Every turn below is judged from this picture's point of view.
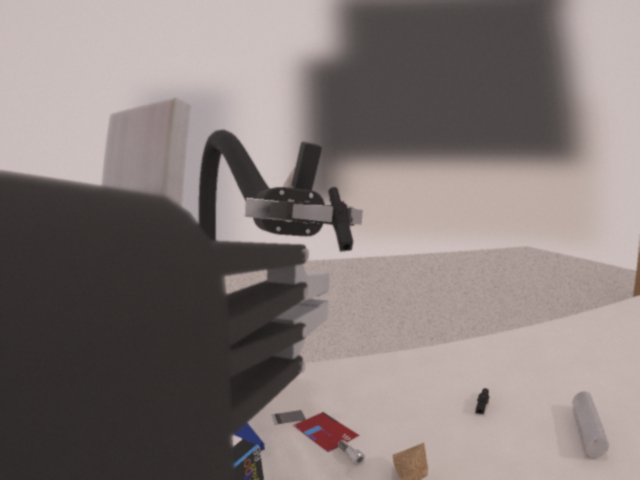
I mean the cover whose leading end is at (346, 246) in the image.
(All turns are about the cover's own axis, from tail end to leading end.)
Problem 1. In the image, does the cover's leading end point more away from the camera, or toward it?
toward
